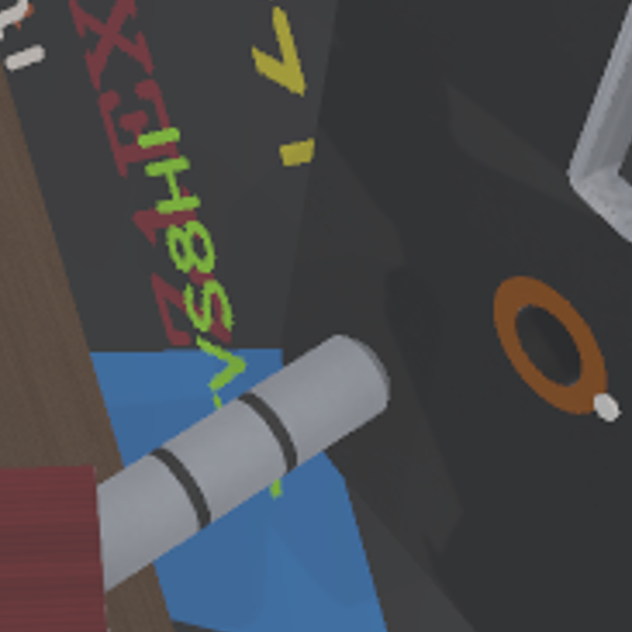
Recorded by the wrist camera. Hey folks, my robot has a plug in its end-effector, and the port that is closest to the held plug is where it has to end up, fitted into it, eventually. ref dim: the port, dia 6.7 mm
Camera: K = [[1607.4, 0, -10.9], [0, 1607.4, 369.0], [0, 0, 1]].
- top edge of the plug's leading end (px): [350, 341]
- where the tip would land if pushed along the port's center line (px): [499, 290]
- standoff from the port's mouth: 0.0121 m

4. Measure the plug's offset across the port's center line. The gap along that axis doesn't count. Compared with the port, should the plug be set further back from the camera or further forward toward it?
Further forward

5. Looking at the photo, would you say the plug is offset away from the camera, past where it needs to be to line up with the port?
Yes
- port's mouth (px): [548, 345]
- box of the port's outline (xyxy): [515, 304, 582, 386]
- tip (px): [368, 366]
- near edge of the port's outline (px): [570, 333]

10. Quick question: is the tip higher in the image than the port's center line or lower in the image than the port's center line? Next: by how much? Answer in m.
higher, 0.0052 m

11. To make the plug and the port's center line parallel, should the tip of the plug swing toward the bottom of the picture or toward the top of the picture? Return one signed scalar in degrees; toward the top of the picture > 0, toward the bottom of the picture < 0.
-2.2

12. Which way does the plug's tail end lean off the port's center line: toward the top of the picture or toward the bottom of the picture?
down
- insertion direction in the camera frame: [0.85, -0.47, 0.24]
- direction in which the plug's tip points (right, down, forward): [0.83, -0.50, 0.23]

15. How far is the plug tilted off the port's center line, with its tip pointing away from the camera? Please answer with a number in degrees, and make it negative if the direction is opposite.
-1.0
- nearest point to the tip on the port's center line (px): [415, 425]
